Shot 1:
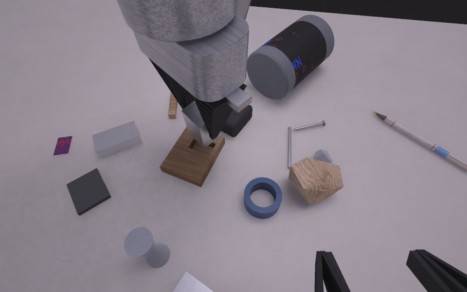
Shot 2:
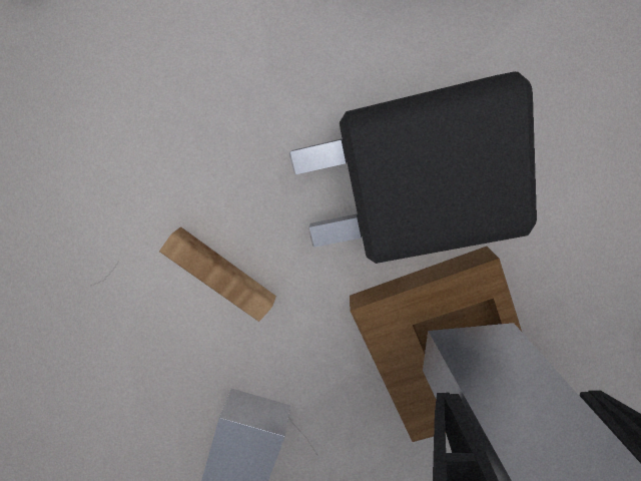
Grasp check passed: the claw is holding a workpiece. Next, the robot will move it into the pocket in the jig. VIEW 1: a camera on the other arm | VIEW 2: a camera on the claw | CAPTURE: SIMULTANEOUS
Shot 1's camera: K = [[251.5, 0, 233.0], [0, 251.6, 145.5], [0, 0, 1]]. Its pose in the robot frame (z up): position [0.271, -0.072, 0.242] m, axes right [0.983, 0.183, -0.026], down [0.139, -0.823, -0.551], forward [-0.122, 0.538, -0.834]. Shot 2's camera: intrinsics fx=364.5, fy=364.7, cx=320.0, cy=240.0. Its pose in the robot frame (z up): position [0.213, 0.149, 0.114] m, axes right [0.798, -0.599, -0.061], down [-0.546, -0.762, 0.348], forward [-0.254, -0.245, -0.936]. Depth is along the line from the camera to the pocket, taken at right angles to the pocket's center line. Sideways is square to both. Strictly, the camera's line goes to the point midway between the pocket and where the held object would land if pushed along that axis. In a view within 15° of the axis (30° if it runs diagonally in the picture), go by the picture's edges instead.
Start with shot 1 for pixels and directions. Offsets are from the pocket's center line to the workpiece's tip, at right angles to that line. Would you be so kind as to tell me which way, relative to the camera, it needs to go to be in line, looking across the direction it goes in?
Toward the camera
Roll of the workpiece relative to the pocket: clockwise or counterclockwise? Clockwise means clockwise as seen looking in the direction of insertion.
clockwise
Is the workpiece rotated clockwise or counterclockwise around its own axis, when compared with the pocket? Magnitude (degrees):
23° clockwise
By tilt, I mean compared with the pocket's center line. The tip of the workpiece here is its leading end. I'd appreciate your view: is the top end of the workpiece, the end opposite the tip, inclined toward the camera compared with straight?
Yes
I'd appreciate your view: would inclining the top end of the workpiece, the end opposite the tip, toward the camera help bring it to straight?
No
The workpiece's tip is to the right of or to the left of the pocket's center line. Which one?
right
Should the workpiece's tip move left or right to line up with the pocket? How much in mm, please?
2 mm left
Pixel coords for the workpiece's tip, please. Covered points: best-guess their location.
(201, 136)
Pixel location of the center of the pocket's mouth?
(202, 145)
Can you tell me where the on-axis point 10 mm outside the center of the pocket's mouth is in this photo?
(200, 140)
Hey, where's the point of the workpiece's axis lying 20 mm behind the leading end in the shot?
(199, 128)
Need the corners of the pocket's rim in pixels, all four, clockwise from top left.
(195, 136), (215, 143), (209, 155), (188, 147)
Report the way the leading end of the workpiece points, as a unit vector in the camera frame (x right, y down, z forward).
[-0.01, 0.38, 0.92]
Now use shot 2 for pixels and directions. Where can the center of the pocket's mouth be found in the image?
(459, 332)
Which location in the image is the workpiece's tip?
(467, 347)
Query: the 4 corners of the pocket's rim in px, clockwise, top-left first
(412, 325), (493, 298), (506, 338), (428, 363)
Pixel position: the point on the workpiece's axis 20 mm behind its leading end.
(505, 405)
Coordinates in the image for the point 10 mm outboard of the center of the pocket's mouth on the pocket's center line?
(469, 351)
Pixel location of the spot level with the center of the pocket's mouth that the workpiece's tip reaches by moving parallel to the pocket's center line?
(455, 323)
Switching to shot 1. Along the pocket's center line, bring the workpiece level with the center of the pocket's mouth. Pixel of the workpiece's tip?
(203, 143)
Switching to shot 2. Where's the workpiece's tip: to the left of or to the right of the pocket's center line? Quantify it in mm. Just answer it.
0 mm
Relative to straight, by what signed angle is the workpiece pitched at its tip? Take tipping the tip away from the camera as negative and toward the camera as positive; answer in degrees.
+10°
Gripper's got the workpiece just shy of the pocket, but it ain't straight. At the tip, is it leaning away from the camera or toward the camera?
Toward
